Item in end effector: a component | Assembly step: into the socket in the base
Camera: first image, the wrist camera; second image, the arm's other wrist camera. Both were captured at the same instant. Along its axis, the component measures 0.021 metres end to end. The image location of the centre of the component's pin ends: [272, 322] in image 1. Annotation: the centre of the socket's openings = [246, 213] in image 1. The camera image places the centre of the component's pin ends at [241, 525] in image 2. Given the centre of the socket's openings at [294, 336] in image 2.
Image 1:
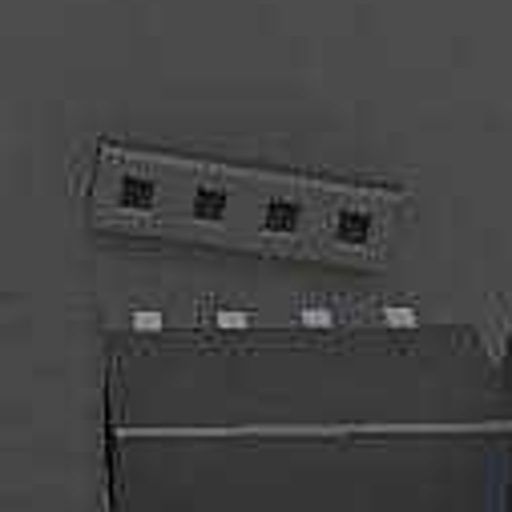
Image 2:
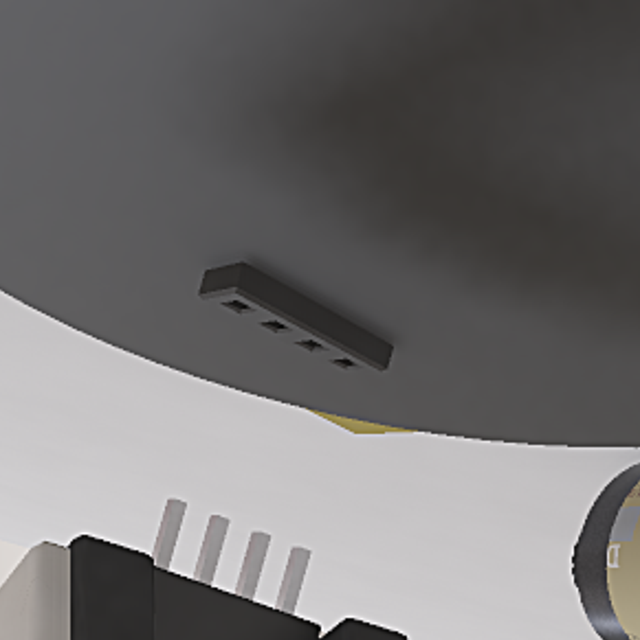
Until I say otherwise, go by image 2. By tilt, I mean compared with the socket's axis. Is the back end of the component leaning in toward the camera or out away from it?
toward
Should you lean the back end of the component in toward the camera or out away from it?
away
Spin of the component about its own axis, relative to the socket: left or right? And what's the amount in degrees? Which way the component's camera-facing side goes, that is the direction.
10° left
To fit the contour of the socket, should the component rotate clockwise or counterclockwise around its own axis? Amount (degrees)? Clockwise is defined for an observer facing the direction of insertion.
10° clockwise
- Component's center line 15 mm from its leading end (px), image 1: [301, 432]
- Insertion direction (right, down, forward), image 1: [-0.01, -0.46, 0.89]
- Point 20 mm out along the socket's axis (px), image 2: [241, 526]
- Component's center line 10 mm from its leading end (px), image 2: [214, 619]
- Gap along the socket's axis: 19.9 mm
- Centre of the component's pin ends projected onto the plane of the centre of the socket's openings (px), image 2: [293, 336]
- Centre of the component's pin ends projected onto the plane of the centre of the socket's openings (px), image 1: [247, 213]
